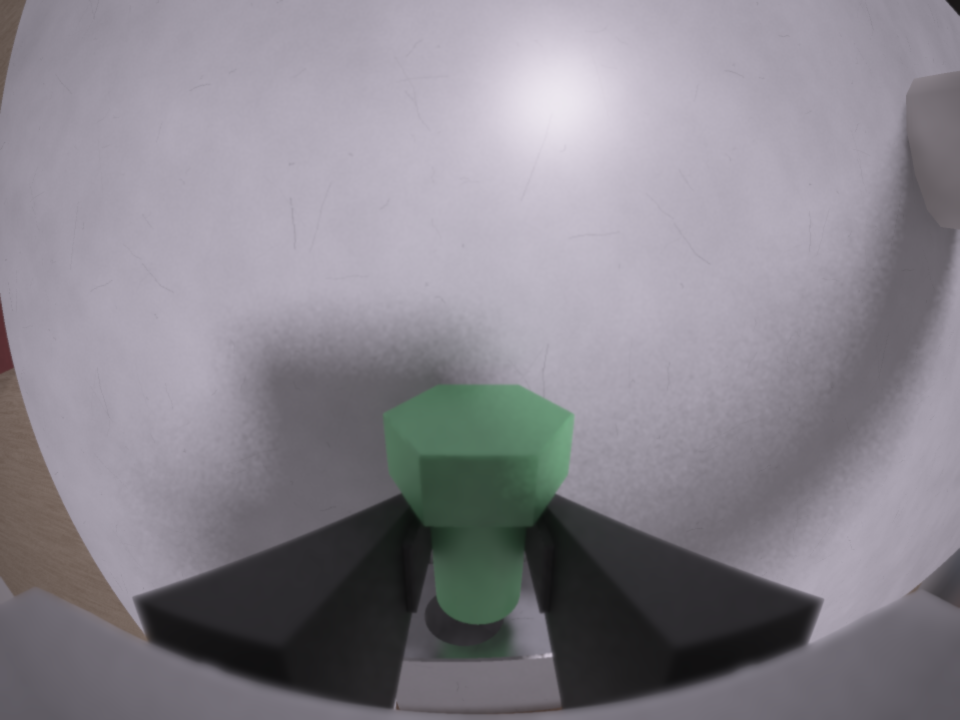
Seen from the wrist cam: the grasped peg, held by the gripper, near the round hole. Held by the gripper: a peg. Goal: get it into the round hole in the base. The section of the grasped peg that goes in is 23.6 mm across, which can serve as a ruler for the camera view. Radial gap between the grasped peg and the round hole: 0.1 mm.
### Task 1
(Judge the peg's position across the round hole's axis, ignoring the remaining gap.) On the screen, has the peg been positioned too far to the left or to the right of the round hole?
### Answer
It has been positioned too far to the right.
